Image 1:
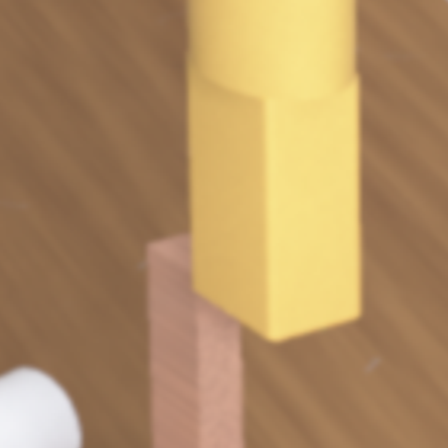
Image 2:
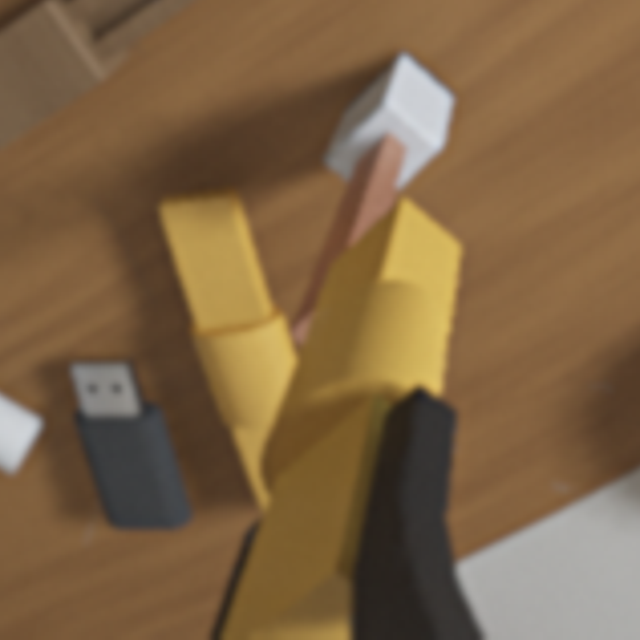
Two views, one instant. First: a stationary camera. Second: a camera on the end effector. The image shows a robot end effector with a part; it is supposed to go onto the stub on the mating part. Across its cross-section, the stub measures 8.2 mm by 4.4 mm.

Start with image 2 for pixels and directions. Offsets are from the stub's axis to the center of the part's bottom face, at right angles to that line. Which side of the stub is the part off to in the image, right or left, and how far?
Right, 6 mm
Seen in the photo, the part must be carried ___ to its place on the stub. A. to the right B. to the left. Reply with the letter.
B
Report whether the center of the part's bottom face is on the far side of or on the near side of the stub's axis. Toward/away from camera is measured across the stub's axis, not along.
near side
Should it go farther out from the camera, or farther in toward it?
Farther out from the camera, 12 mm.
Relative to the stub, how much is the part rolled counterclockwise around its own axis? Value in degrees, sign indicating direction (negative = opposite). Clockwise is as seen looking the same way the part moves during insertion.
0
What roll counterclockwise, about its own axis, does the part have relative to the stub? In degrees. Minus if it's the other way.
0
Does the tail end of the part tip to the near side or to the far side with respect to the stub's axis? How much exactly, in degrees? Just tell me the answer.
0°
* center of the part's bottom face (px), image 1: (275, 304)
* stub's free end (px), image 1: (192, 254)
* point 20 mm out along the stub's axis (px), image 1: (187, 48)
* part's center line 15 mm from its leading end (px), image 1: (273, 147)
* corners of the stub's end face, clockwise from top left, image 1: (147, 244), (189, 232), (238, 264), (196, 276)
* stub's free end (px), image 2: (324, 325)
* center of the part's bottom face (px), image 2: (395, 256)
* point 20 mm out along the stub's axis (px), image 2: (297, 406)
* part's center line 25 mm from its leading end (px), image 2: (370, 354)
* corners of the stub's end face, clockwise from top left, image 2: (289, 333), (332, 292), (361, 316), (316, 356)
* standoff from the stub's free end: 0 mm
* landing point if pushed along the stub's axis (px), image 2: (395, 256)
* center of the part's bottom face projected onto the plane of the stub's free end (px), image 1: (275, 305)
